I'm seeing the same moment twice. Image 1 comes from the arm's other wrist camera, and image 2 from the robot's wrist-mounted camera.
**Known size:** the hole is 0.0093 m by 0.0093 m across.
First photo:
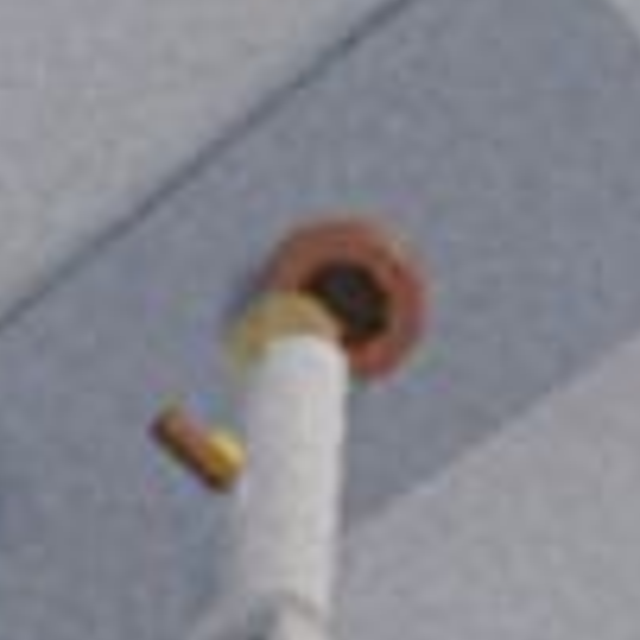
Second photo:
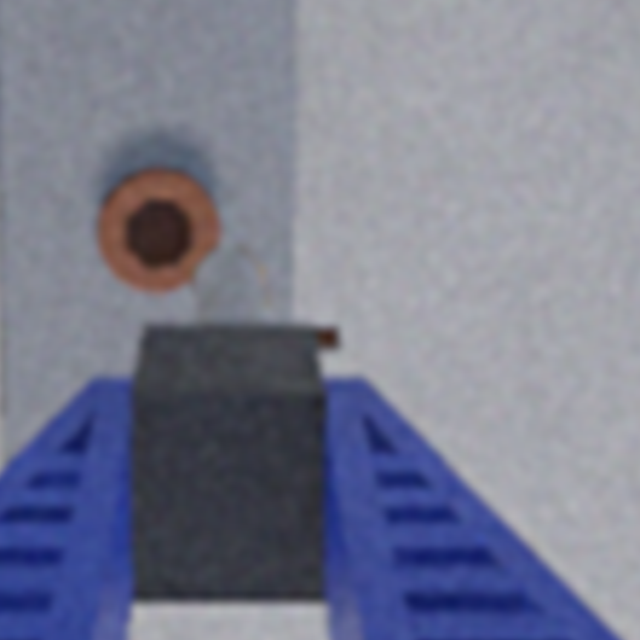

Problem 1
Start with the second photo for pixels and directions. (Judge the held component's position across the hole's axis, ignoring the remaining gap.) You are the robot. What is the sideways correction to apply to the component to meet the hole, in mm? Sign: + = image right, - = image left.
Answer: -5 mm

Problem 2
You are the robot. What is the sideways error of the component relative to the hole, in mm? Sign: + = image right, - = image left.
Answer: +5 mm

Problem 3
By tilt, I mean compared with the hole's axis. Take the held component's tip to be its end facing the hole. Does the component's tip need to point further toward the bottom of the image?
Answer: No

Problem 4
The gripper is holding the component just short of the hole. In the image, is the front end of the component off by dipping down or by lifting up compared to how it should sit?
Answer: down

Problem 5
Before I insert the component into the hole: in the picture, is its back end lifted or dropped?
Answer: Lifted

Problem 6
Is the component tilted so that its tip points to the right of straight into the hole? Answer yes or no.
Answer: yes

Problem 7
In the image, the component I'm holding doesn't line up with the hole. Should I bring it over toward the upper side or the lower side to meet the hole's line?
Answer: upper
